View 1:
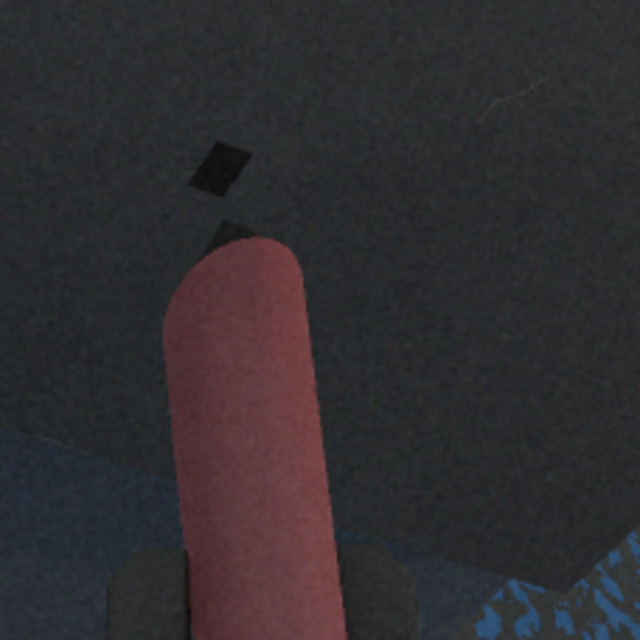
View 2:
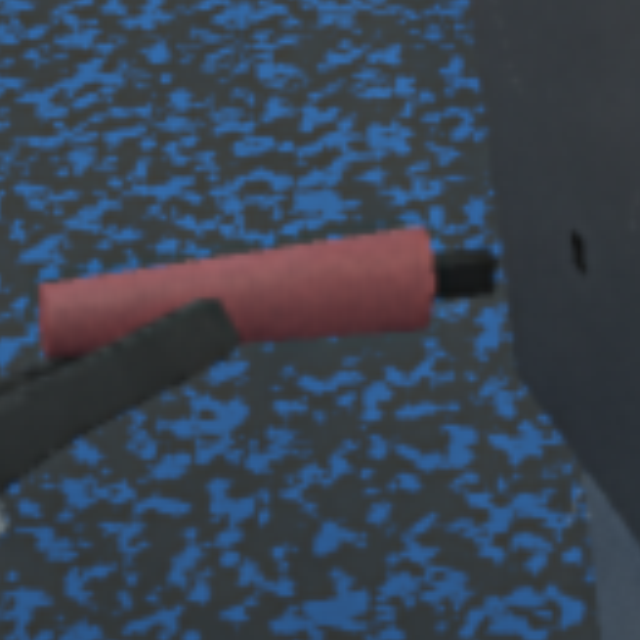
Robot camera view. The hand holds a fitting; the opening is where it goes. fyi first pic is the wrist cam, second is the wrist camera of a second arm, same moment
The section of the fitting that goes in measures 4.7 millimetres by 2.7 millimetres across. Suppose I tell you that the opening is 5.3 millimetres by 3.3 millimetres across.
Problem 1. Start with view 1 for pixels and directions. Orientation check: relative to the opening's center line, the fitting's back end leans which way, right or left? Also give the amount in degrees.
right, 1°
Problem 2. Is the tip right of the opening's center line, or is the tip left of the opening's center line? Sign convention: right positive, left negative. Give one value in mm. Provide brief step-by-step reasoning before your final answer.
Tip at (225, 247), opening at (219, 169)
Gap along the axis ≈ 10.1 mm
Pushed straight in, it lands at (218, 158)
Its miss has a component of 0.8 px left
Scale that way ≈ 12.34 px/mm
Offset = 0.8 / 12.34 = 0.1 mm
=> -0.1
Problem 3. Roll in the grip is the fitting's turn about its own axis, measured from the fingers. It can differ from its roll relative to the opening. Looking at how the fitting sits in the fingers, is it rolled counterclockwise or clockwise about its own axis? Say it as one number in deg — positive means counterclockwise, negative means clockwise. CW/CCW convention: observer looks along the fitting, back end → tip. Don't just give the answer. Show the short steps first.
Across its tip, its midline runs from (209, 240) to (240, 254)
Square in the fingers, that would run from (207, 248) to (243, 246)
So it's rolled about 30° clockwise
=> -30
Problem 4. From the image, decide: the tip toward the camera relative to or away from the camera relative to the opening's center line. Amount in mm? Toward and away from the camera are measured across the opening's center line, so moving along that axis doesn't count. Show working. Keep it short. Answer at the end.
View 1: tip at (225, 247), opening at (219, 169)
View 2: tip at (492, 270), opening at (578, 252)
Let g be the gap along the axis, d the offset away from view 1's camera, and s the offset to the right in view 1
s ≈ -0.1 mm
In view 1 it looks 5.8 mm out along the axis: 0.66 g + 0.75 d = 5.8
In view 2 it looks 9.6 mm out along the axis: 0.96 g + 0.03 d - 0.28 s = 9.6
Solving: g = 10.0 mm, d = -1.1 mm
=> toward, 1.1 mm
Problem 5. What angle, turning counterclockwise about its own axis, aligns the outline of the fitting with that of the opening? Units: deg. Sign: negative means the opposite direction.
+2
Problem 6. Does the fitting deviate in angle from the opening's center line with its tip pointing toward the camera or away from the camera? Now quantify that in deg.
away, 12°
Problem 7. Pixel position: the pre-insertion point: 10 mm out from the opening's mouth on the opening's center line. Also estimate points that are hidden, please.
(226, 258)
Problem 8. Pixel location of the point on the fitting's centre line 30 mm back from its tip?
(258, 546)
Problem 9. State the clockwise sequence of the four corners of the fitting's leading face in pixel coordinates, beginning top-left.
(224, 216), (256, 231), (225, 278), (194, 264)
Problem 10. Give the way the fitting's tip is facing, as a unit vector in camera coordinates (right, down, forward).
[-0.05, -0.36, 0.93]
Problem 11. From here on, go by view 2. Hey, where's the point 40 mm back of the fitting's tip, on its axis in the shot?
(124, 312)
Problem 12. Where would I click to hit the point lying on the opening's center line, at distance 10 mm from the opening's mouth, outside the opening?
(496, 280)
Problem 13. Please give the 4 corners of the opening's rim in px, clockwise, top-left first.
(570, 226), (582, 241), (586, 279), (574, 263)
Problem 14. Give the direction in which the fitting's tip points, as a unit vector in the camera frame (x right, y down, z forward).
[0.91, -0.09, 0.42]
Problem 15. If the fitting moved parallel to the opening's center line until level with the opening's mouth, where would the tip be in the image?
(575, 242)
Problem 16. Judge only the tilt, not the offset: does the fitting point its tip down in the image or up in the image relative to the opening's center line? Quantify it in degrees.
down, 12°
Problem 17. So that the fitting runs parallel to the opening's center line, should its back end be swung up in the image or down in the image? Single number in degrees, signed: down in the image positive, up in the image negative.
+12
